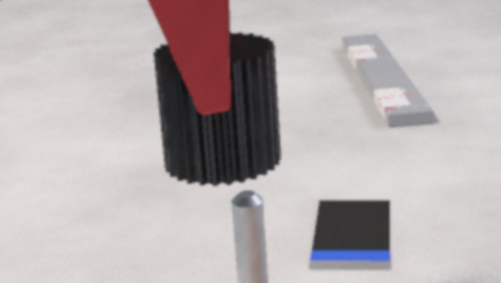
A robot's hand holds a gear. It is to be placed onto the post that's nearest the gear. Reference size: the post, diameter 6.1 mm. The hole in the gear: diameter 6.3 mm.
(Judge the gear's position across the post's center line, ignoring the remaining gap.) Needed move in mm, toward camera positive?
-5 mm
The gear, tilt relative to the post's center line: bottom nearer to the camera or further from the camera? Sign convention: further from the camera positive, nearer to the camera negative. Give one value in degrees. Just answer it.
0
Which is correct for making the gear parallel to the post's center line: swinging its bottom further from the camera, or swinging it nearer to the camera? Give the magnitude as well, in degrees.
0°
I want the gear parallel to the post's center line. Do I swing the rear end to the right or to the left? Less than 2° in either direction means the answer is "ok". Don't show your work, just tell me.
ok
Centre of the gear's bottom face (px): (223, 161)
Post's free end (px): (246, 193)
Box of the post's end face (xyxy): [238, 190, 255, 197]
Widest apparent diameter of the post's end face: 17 px
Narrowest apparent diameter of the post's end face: 7 px
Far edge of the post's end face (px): (246, 190)
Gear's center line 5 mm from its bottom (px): (221, 136)
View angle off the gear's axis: 67°
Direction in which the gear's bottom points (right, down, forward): [0.05, 0.95, 0.29]
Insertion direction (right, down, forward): [0.05, 0.95, 0.30]
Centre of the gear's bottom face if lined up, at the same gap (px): (243, 150)
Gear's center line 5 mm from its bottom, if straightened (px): (221, 136)
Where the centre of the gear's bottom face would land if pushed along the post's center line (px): (226, 206)
